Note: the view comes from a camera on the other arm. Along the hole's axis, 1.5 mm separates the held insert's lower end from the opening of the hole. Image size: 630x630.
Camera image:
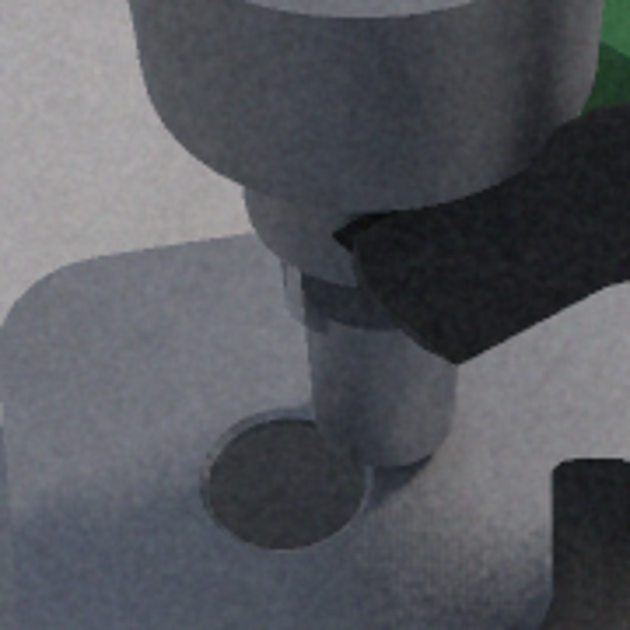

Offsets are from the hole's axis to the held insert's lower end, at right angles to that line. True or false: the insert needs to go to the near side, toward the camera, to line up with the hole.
True
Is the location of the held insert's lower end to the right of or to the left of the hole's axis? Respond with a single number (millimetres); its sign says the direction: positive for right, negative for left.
12
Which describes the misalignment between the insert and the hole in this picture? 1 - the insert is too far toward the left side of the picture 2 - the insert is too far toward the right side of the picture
2
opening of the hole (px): (286, 477)
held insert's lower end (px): (385, 411)
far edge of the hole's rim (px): (282, 414)
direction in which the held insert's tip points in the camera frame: [-0.03, 0.60, 0.80]
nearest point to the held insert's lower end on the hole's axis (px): (285, 470)
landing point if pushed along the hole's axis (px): (386, 418)
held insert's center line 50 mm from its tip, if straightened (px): (373, 98)
